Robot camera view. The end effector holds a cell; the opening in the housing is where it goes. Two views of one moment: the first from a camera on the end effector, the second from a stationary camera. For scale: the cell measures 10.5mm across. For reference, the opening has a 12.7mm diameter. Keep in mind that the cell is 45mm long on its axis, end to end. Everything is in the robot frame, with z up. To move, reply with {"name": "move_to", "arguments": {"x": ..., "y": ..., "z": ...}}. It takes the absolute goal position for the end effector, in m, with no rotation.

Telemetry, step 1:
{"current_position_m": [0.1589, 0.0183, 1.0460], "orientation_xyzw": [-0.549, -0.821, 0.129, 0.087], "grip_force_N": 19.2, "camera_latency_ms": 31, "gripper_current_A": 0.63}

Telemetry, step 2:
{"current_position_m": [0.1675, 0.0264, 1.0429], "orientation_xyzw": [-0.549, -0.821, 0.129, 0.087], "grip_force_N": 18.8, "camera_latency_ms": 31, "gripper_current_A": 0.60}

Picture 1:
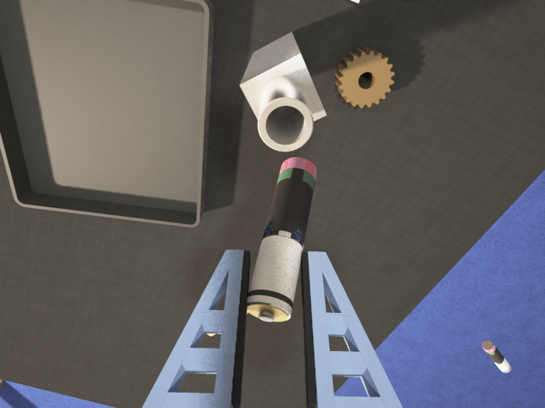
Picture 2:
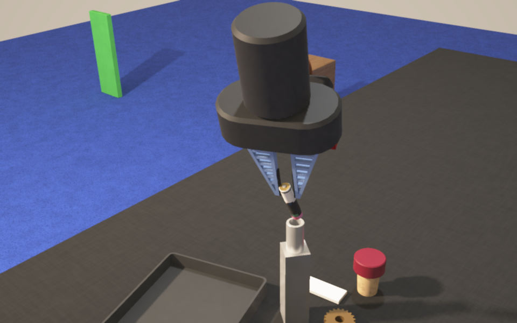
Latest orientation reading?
[-0.549, -0.821, 0.129, 0.087]

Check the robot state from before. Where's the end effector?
[0.1675, 0.0264, 1.0429]
